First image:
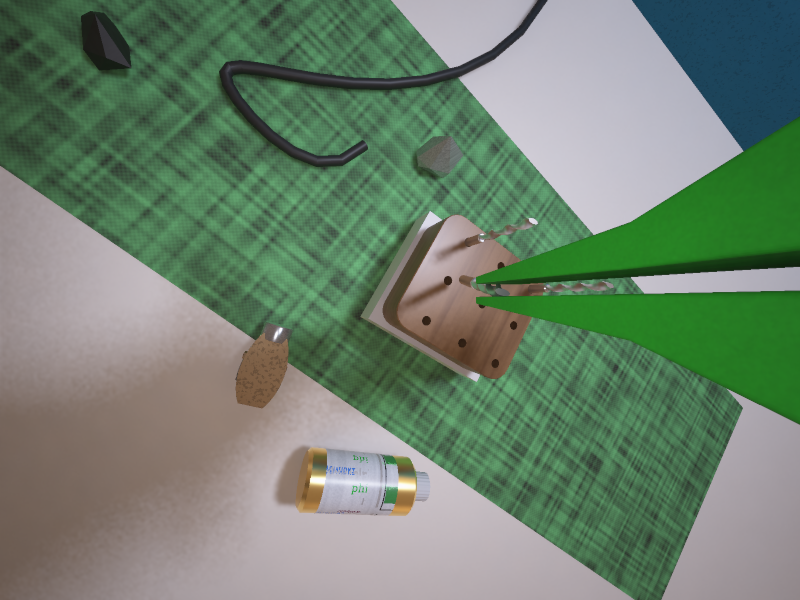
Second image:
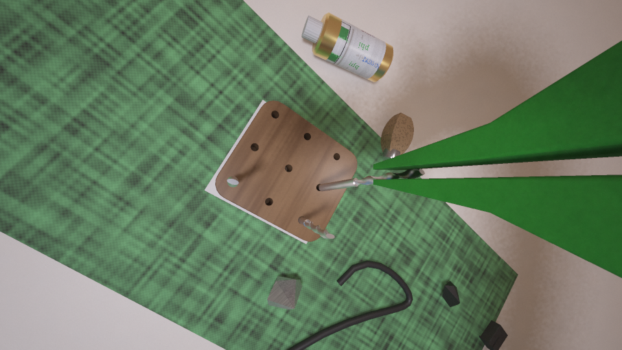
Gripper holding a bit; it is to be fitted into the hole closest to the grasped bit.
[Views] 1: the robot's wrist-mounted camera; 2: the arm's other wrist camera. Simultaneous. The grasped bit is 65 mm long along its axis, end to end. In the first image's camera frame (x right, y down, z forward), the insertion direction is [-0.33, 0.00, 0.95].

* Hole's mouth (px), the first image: (448, 280)
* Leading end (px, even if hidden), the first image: (463, 279)
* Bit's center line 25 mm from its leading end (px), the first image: (473, 283)
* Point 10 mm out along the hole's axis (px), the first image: (457, 279)
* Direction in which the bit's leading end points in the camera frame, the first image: [0.02, -0.12, 0.99]
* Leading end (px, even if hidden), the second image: (321, 187)
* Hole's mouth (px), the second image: (319, 187)
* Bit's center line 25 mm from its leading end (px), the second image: (351, 183)
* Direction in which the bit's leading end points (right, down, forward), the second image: [-0.63, 0.12, 0.77]
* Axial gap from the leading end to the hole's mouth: 10.9 mm
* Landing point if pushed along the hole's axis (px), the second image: (315, 187)
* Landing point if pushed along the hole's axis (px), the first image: (452, 280)

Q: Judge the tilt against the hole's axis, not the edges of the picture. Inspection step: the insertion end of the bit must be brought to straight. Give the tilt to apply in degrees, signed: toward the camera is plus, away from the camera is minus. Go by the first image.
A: 21°

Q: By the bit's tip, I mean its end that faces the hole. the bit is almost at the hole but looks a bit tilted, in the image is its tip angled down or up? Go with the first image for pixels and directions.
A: its tip is angled up.

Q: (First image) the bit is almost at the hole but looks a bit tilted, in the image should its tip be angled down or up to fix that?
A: its tip should be angled down.

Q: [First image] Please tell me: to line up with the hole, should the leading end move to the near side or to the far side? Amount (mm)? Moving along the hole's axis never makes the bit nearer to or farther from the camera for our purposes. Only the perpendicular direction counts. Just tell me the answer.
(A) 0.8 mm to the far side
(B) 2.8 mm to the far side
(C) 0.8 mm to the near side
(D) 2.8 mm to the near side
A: D

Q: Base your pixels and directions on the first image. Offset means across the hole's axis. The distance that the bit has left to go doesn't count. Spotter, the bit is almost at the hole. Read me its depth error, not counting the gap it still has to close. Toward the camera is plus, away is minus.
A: -2.8 mm
